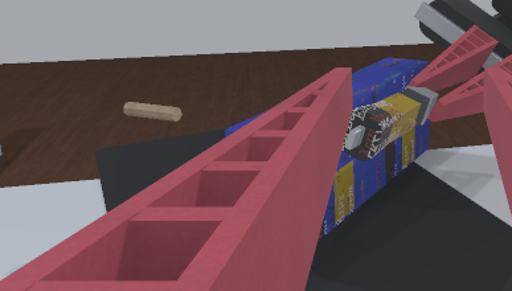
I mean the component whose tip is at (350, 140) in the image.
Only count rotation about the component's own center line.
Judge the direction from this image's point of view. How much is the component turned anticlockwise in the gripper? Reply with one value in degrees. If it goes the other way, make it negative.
12.5
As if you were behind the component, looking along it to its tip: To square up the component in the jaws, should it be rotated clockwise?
No
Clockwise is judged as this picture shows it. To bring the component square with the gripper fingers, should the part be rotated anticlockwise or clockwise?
Clockwise
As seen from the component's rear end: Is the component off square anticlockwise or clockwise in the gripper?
Clockwise
